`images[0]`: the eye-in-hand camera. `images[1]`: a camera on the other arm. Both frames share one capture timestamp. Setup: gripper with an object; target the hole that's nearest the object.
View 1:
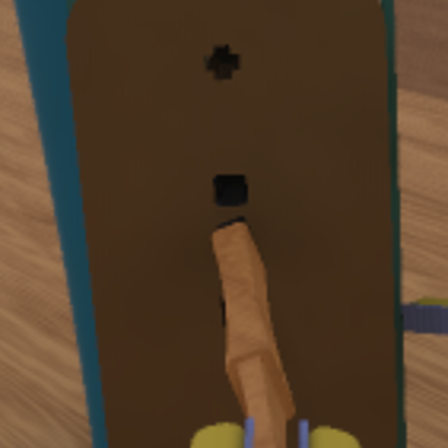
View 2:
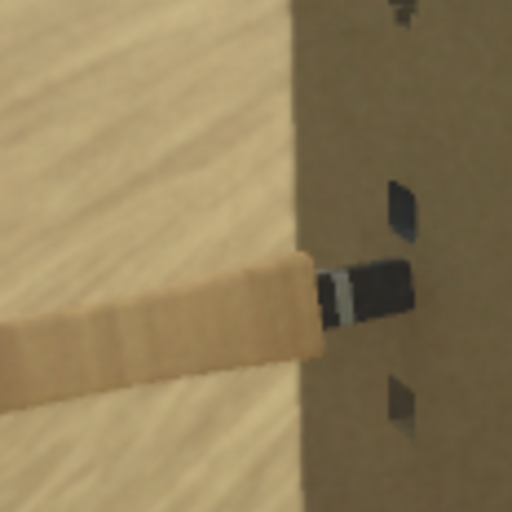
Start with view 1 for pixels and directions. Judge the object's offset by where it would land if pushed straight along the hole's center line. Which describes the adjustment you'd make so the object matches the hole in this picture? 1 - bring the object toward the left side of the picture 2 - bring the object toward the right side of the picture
1
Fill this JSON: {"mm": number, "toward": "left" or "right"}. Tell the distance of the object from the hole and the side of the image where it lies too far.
{"mm": 1.8, "toward": "right"}
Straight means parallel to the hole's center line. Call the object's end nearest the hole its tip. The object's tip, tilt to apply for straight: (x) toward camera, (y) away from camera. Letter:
x
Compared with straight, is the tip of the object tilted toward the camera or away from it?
The tip is tilted 5.2° away from the camera.
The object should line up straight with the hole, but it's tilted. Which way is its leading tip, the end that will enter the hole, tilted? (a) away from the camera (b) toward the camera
a
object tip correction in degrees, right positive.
5.7
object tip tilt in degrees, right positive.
-5.7
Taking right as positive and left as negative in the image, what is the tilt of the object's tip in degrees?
-5.7°
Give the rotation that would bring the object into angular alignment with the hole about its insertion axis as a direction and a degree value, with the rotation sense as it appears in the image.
clockwise 18.0 deg
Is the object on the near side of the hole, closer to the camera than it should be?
No
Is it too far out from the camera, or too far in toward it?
Too far out from the camera, 6.0 mm.
